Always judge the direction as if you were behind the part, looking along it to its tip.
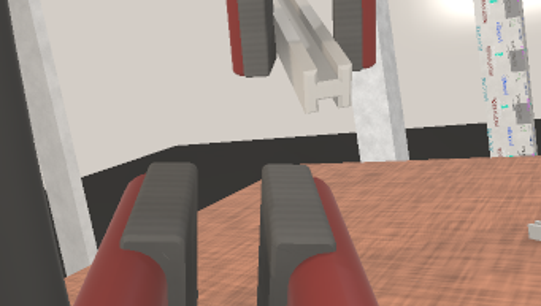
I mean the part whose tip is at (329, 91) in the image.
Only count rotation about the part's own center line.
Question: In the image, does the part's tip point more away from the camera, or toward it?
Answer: Toward
